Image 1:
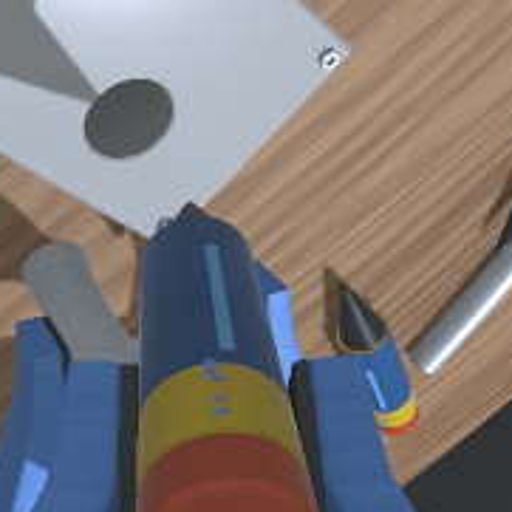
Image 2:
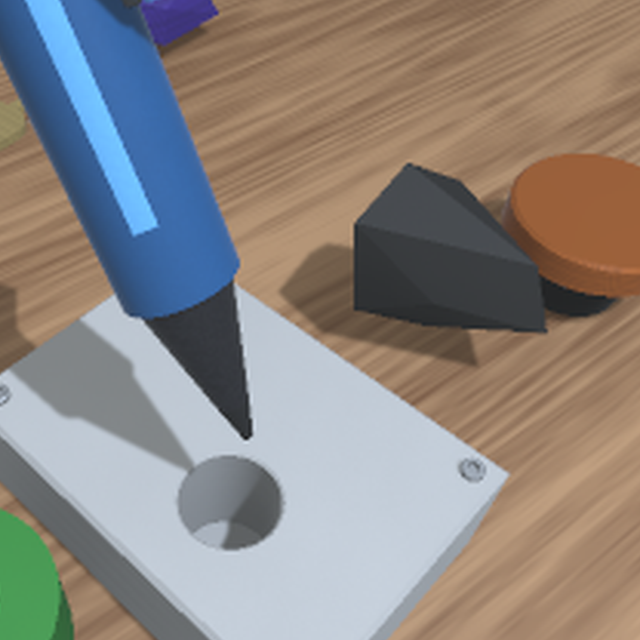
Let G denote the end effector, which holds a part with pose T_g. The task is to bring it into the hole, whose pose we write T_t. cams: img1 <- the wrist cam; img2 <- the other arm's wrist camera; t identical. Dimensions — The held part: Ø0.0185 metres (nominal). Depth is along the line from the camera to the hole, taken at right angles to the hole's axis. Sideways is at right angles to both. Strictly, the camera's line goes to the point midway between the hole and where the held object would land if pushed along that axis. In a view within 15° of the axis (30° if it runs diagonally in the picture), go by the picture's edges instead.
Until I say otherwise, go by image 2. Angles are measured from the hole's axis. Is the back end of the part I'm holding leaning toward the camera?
No.
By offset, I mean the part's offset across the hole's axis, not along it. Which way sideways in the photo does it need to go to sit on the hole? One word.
left
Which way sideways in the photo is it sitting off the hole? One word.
right
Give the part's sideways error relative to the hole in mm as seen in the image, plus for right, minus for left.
+2.4 mm
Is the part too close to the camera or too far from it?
Too close
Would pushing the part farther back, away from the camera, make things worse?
No
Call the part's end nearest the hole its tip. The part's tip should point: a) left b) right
a
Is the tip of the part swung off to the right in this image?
Yes.
